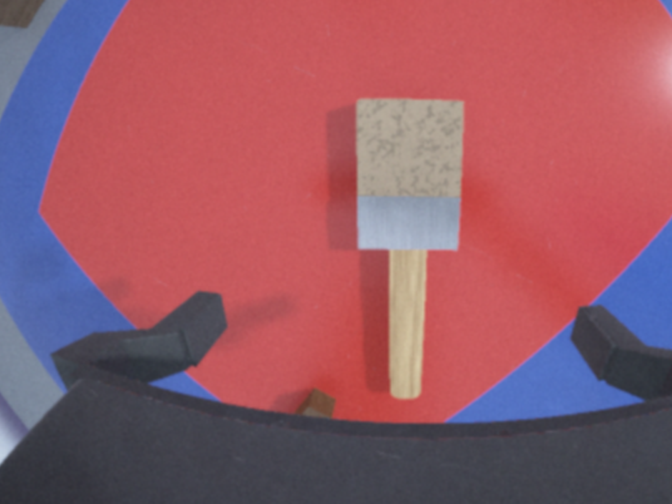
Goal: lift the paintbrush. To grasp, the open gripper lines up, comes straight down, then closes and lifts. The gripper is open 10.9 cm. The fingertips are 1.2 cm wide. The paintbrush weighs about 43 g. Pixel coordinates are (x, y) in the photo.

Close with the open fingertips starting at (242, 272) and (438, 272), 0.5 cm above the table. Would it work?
Yes
